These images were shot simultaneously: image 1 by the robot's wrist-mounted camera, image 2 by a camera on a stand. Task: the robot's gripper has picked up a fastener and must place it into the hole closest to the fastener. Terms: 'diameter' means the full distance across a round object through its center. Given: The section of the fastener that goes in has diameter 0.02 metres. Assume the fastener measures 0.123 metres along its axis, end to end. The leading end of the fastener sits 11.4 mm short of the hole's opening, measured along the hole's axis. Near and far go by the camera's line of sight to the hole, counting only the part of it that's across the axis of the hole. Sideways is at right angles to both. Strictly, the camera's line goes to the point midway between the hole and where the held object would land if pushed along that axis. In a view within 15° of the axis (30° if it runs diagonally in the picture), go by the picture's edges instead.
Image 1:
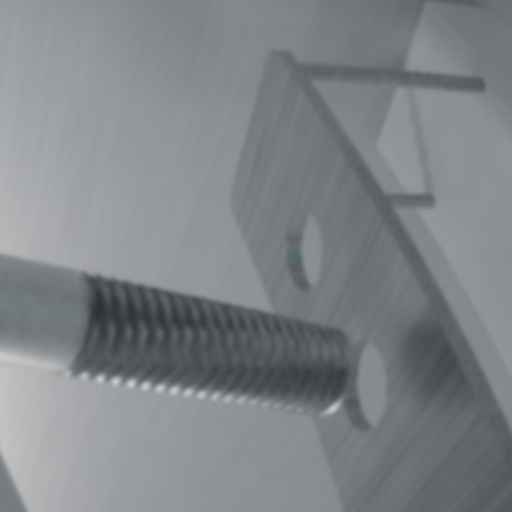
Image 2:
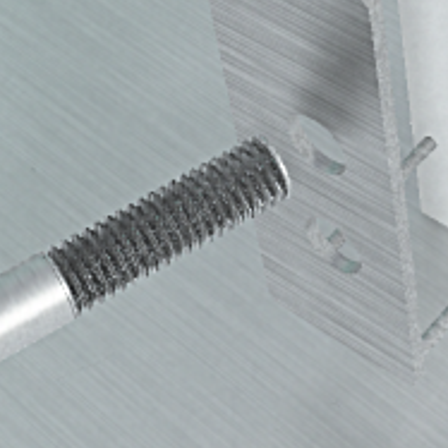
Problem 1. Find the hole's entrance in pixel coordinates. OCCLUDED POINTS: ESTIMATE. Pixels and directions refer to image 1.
(362, 385)

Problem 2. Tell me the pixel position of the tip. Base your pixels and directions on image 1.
(327, 371)

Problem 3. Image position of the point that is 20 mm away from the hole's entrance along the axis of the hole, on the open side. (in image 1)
(286, 391)

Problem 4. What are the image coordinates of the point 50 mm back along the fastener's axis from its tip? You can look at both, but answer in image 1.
(133, 334)

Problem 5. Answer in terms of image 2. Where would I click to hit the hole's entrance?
(316, 145)

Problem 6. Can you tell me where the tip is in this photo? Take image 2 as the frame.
(274, 164)

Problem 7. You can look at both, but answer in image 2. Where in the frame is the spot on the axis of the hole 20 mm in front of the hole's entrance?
(268, 192)

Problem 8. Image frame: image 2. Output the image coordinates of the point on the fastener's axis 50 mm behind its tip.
(109, 256)

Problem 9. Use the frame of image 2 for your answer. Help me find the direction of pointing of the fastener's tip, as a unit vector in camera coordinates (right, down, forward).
[0.81, -0.42, 0.41]

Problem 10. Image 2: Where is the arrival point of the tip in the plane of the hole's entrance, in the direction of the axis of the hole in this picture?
(301, 138)

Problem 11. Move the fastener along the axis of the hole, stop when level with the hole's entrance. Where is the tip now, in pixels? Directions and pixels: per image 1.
(370, 368)

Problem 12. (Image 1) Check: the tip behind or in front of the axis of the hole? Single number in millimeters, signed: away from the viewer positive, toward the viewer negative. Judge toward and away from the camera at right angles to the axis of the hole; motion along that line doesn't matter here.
-4

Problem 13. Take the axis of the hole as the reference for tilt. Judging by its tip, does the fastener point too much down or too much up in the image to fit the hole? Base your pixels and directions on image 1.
down

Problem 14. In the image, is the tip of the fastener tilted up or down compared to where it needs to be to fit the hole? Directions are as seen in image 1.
down

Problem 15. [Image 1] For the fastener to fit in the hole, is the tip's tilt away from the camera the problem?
Yes

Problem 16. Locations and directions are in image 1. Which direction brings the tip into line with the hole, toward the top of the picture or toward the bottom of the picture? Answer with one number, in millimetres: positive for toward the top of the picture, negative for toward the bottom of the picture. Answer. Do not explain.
-4

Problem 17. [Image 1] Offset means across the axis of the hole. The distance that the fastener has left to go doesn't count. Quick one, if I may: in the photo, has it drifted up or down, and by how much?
Up, 4 mm
